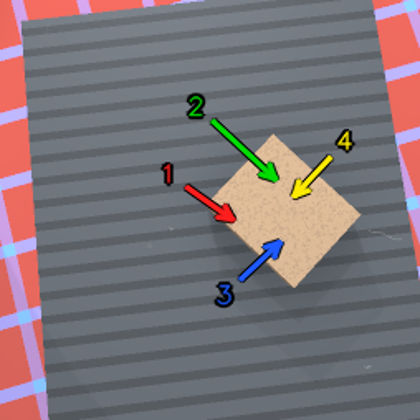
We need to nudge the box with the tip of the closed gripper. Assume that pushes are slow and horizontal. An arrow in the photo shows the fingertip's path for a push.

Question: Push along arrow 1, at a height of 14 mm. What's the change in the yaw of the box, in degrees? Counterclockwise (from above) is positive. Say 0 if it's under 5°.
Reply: 14
